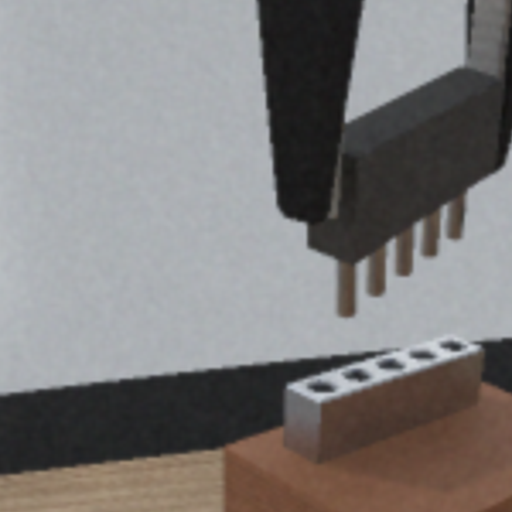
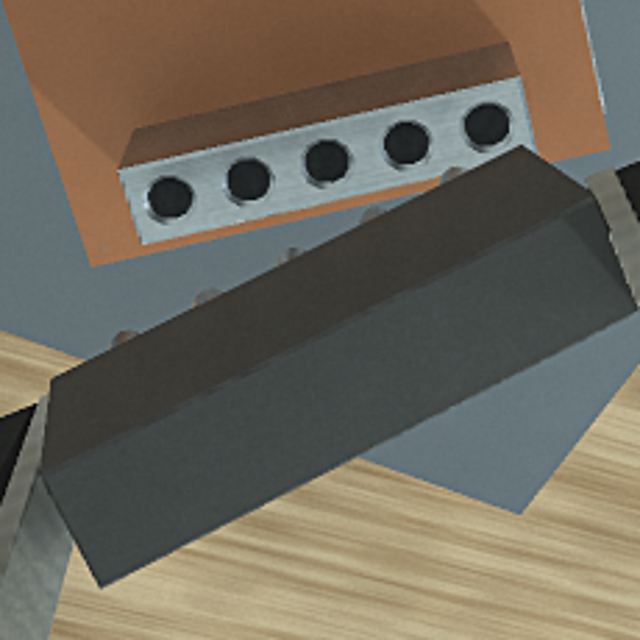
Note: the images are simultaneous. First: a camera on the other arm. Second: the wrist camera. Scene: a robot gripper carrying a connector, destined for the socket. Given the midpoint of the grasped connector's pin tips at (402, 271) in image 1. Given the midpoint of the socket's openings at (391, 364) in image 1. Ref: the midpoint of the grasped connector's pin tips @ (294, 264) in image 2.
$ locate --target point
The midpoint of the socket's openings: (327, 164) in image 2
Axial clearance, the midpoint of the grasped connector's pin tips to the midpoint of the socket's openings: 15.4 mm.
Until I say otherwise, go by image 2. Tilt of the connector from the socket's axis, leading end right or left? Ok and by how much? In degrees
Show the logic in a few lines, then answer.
Leading end at (294, 264)
30 mm back along its center line: (350, 389)
If it were straight, that would be at (277, 468)
The difference has a component of 67.6 px right
At about 14.91 px/mm, that's 67.6 / 14.91 = 4.5 mm
Its rear end leans asin(4.5 / 30) = 9° that way, so its leading end points left
Final answer: left, 9 degrees
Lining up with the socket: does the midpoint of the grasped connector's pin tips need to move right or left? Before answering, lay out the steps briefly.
Leading end at (294, 264), socket at (327, 164)
Gap along the axis ≈ 15.4 mm
Pushed straight in, it lands at (300, 192)
Its miss has a component of 25.0 px left
Scale that way ≈ 10.23 px/mm
Offset = 25.0 / 10.23 = 2.4 mm
Final answer: right
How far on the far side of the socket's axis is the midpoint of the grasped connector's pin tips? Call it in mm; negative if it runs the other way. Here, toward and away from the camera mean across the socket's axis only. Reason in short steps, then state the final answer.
Image 2: leading end at (294, 264), socket at (327, 164)
Image 1: leading end at (402, 271), socket at (391, 364)
Let g be the gap along the axis, d the offset away from image 2's camera, and s the offset to the right in image 2
s ≈ -2.4 mm
In image 2 it looks 8.9 mm out along the axis: 0.39 g + 0.92 d + 0.02 s = 8.9
In image 1 it looks 15.8 mm out along the axis: 0.93 g + 0.32 d - 0.19 s = 15.8
Solving: g = 15.4 mm, d = 3.2 mm
Final answer: 3.2
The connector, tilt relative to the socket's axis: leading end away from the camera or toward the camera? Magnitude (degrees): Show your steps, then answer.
Leading end at (294, 264)
30 mm back along its center line: (350, 389)
If it were straight, that would be at (277, 468)
The difference has a component of 76.0 px toward the camera
At about 13.0 px/mm, that's 76.0 / 13.0 = 5.8 mm
Its rear end leans asin(5.8 / 30) = 11° that way, so its leading end points away from the camera
Final answer: away, 11 degrees
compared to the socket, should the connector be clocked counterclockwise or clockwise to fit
clockwise
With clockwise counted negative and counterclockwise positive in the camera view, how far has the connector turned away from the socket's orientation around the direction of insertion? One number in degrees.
+10°
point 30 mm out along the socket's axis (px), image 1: (407, 193)
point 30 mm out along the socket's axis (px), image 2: (321, 315)
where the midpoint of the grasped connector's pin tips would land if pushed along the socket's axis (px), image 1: (394, 356)
